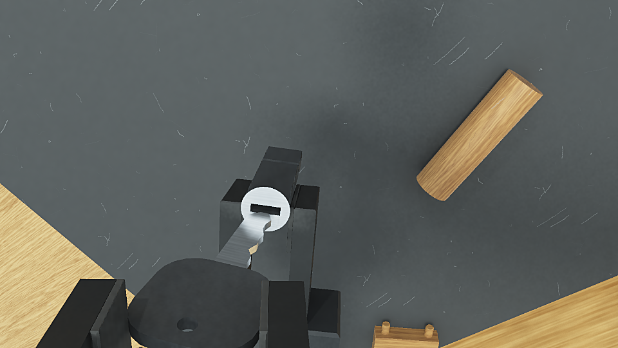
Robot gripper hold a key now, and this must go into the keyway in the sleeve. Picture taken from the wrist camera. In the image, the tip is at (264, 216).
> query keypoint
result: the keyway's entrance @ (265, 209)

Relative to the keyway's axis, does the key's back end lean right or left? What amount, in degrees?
Left, 8 degrees

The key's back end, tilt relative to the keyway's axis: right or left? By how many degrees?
Left, 8 degrees

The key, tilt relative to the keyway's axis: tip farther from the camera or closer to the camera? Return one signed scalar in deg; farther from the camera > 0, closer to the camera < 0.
-3

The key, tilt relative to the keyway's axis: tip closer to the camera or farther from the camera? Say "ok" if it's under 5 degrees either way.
ok

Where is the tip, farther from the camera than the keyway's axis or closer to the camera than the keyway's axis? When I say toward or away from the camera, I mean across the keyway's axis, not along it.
Farther

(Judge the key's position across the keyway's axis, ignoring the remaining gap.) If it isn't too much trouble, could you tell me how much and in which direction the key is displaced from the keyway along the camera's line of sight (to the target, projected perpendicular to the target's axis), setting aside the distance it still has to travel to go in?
1.9 mm away from the camera
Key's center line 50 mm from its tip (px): (184, 334)
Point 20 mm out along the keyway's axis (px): (252, 246)
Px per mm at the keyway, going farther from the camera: 3.1
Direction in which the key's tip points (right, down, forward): [0.22, -0.38, 0.90]

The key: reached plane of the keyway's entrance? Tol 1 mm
Yes
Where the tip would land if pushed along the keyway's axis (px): (264, 215)
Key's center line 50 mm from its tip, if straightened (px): (220, 337)
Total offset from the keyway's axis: 0.19 cm
